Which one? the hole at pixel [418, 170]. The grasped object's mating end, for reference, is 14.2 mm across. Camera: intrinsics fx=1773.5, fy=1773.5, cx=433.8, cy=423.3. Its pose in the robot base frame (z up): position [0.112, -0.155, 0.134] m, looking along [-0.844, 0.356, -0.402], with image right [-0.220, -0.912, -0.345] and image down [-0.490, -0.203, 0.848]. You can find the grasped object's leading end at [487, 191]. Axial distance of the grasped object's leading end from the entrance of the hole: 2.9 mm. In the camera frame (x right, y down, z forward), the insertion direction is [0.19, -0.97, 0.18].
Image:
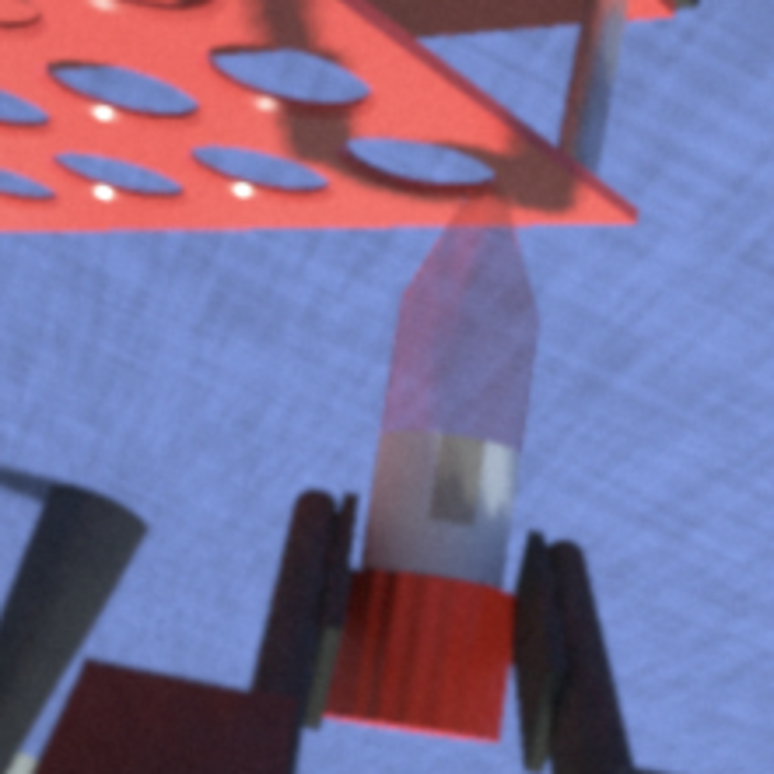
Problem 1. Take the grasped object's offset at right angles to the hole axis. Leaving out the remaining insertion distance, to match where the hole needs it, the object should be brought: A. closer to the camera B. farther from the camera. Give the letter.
B
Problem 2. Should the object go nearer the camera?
No
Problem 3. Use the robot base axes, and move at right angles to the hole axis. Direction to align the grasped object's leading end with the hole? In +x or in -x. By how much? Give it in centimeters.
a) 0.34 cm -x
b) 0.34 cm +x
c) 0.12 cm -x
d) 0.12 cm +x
a
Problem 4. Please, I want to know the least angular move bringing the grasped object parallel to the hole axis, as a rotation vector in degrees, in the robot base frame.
[-3, 0, -1]
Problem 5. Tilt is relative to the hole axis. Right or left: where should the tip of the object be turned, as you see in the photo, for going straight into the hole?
right
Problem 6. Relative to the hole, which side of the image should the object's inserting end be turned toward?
Right
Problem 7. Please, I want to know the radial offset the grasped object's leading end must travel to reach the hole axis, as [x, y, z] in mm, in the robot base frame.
[-3.4, 9.3, -0.2]
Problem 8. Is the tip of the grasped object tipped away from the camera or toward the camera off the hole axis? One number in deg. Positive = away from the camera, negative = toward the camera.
1
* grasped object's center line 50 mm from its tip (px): [415, 681]
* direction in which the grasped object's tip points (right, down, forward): [0.14, -0.97, 0.19]
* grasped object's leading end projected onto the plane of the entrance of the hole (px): [492, 165]
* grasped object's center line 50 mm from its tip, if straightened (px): [391, 677]
